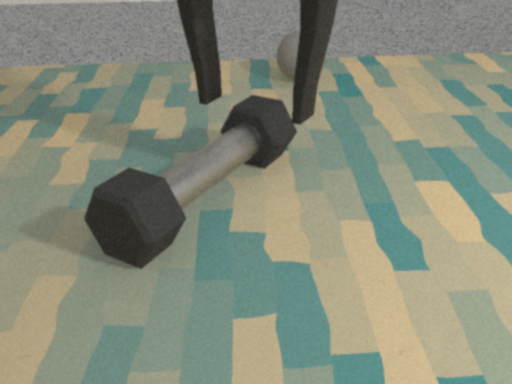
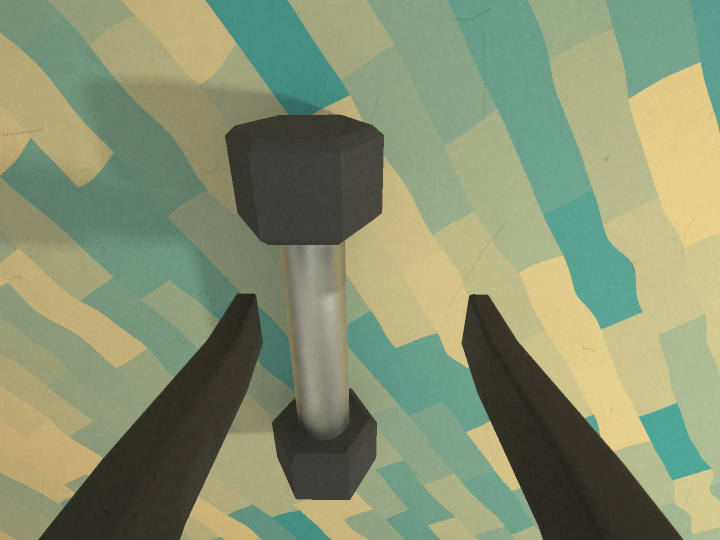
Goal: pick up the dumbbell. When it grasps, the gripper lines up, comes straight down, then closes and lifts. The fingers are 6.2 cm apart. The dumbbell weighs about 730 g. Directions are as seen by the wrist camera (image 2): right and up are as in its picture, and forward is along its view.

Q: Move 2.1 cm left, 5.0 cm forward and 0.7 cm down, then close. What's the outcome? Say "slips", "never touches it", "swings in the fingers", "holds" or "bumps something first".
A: holds

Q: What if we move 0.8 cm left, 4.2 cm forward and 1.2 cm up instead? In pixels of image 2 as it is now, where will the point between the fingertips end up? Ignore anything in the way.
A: (341, 277)

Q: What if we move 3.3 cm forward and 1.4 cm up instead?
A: (361, 272)
